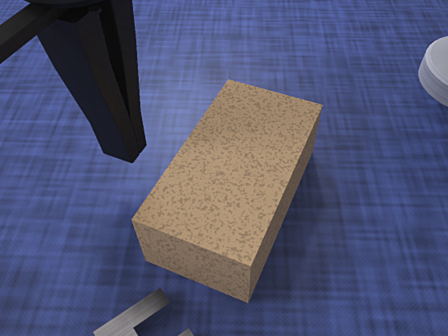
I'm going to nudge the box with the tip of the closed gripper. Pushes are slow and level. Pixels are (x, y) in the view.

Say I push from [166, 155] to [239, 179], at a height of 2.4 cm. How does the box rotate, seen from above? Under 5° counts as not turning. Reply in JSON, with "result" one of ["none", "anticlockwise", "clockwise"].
{"result": "none"}
